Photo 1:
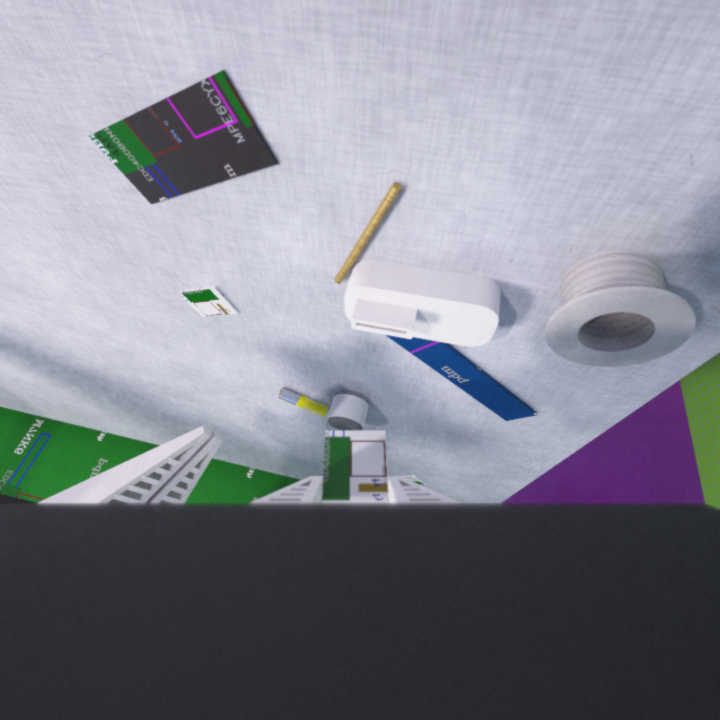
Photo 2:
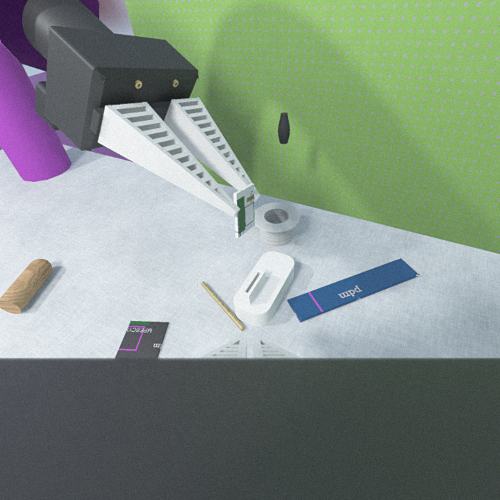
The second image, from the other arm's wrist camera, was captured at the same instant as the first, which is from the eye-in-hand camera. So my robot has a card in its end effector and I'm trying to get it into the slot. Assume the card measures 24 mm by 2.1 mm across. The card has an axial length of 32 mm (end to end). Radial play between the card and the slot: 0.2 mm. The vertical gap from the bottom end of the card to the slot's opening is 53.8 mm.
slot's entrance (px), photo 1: (381, 329)
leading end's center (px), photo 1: (355, 431)
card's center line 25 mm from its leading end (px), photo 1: (355, 493)
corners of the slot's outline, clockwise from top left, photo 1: (356, 323), (407, 332), (406, 335), (356, 326)
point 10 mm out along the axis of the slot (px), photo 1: (377, 346)
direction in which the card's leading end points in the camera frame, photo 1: [0.00, -0.81, 0.59]
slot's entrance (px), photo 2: (253, 281)
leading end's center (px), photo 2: (245, 231)
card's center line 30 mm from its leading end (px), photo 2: (244, 191)
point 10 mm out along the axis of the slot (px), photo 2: (252, 273)
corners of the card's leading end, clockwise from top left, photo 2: (235, 237), (252, 224), (254, 225), (238, 238)
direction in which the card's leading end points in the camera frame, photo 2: [0.02, 0.87, 0.49]
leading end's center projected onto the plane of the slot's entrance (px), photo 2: (250, 280)
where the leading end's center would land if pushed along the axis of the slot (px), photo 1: (381, 325)
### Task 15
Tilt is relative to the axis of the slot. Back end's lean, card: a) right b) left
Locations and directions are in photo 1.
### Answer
a
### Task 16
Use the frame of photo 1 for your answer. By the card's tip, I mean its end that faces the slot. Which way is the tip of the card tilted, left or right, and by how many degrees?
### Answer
Left, 13 degrees
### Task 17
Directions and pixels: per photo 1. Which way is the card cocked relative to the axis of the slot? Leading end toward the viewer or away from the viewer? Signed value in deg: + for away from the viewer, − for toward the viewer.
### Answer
6
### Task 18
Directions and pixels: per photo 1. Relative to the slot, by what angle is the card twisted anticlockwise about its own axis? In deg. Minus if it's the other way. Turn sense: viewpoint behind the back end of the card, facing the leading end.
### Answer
-1
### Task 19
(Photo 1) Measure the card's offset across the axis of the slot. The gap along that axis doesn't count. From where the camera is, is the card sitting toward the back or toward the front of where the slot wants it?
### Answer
front
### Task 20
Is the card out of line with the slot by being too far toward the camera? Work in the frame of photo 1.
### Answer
Yes
